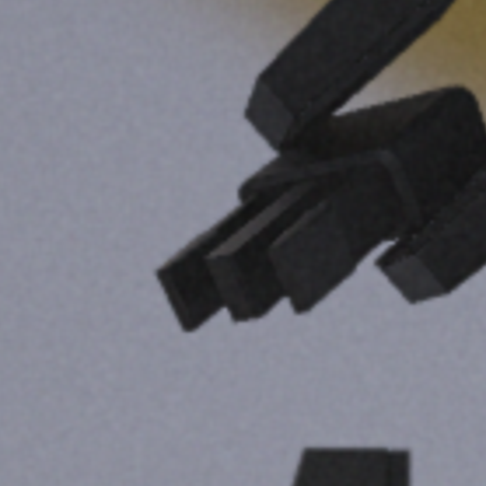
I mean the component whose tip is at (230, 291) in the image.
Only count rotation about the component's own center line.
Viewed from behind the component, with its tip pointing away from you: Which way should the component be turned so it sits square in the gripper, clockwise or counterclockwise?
clockwise
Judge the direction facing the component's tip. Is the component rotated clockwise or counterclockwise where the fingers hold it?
clockwise
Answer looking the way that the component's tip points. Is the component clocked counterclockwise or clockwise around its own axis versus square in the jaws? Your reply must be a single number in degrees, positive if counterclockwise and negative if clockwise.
24
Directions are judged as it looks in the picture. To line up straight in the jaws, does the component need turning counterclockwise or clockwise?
counterclockwise
